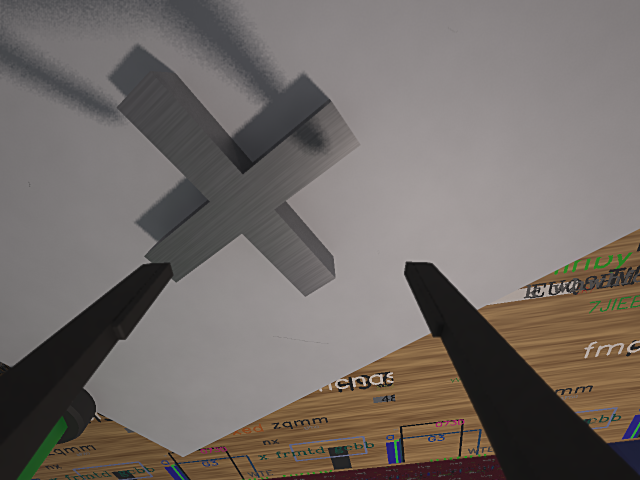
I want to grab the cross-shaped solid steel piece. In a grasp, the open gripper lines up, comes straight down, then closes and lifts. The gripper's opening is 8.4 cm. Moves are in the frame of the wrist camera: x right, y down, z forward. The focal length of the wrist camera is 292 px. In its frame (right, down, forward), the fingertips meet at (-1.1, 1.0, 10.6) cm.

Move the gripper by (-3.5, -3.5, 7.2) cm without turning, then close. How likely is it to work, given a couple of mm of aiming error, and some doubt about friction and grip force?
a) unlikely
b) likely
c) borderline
b
